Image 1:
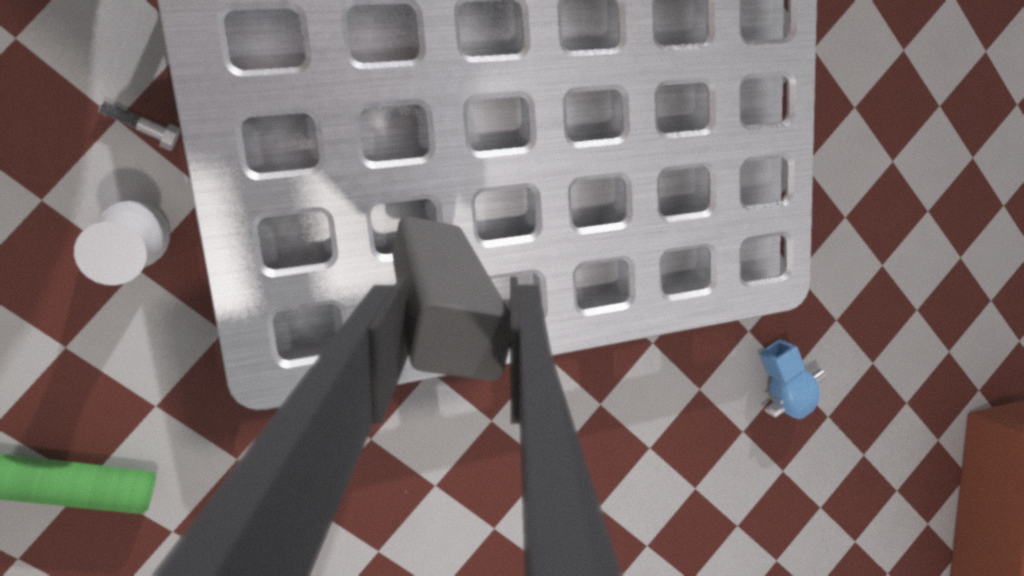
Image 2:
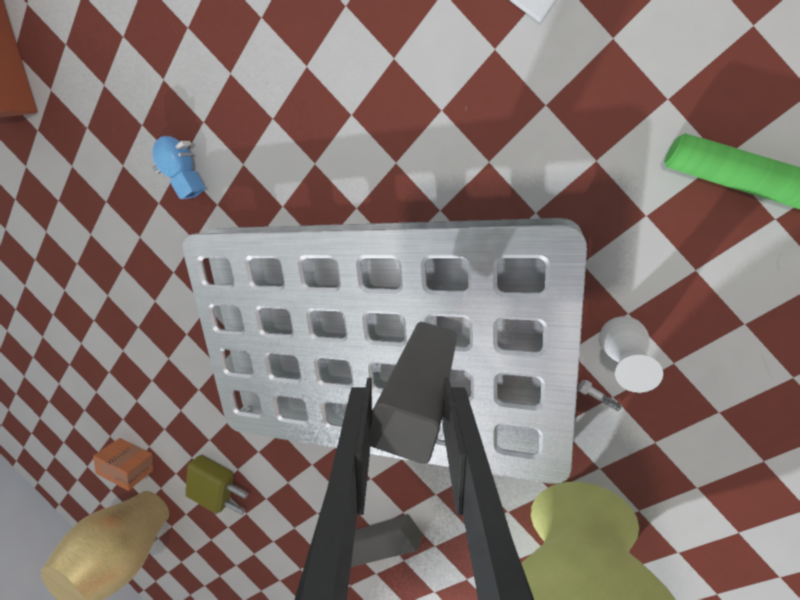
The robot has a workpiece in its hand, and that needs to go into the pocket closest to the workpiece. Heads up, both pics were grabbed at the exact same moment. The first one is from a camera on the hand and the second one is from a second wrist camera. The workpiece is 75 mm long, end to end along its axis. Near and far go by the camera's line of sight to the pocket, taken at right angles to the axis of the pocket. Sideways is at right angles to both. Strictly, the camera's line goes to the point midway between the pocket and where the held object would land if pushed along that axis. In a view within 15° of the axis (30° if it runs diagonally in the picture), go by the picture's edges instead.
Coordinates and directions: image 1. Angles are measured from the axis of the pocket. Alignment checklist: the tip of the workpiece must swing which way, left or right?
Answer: left
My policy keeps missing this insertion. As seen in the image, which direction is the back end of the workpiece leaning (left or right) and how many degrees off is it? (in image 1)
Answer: Left, 7 degrees
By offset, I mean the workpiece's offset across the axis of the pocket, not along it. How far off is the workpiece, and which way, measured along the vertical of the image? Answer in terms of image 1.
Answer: 2.8 mm toward the bottom
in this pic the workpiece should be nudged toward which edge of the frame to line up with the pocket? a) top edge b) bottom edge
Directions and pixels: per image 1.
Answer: a
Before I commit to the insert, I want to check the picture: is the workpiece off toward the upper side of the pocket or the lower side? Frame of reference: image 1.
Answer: It's off toward the lower side in the picture.
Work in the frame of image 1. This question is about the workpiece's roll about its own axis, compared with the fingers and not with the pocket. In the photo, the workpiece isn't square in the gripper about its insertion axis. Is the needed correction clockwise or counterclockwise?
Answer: Counterclockwise
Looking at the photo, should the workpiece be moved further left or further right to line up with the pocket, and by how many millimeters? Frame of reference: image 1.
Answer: Further left, 3.1 mm
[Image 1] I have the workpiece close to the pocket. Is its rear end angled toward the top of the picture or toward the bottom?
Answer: Bottom
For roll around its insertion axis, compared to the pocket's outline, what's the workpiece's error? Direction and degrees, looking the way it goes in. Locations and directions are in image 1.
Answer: Clockwise 17°
